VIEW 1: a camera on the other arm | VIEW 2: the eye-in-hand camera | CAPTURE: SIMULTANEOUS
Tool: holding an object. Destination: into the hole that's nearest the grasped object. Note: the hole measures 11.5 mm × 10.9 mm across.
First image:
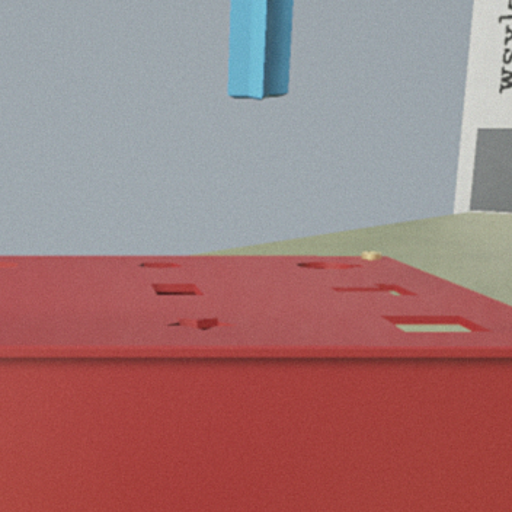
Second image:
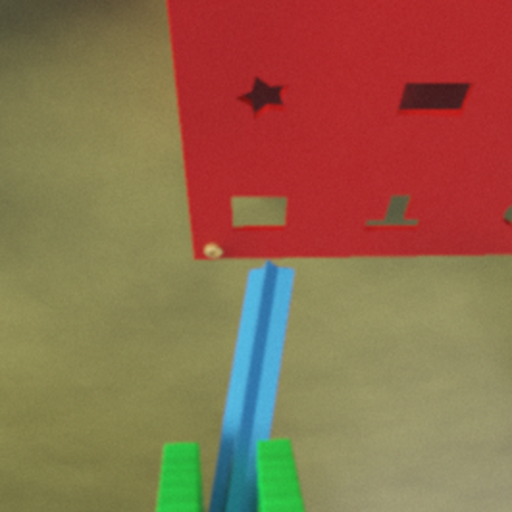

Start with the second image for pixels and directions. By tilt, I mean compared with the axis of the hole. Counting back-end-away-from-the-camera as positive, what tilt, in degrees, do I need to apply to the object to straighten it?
3.3 degrees
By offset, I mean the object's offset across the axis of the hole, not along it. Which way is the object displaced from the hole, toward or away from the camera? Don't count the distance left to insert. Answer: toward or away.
away
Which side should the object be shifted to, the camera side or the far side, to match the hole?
The camera side, 7 mm.
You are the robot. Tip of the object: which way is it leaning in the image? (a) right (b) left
a
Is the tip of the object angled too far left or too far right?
Too far right
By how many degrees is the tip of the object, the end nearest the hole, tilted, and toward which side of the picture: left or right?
11.2° to the right
